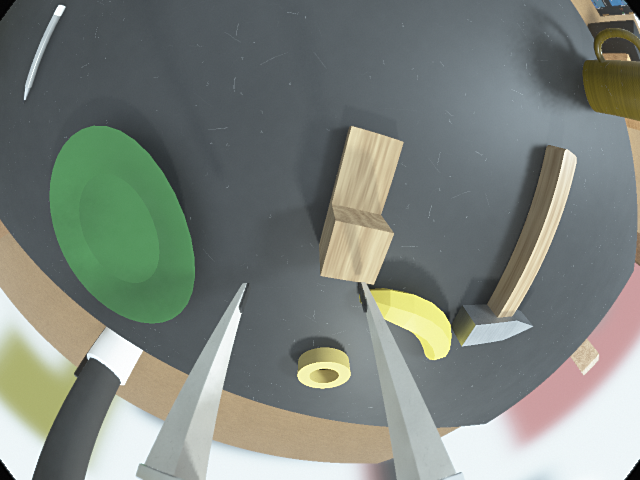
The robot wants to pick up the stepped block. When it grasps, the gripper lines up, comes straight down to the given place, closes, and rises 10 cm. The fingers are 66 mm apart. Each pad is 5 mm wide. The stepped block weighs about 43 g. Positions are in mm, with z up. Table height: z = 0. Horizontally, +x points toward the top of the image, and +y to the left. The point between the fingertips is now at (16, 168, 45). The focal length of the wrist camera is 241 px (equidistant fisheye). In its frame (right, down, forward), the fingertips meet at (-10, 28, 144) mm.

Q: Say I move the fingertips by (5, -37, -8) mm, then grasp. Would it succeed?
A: Yes.

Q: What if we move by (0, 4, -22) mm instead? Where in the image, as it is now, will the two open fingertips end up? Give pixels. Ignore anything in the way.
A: (252, 266) and (346, 265)

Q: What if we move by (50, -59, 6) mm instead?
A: (352, 210) and (465, 212)
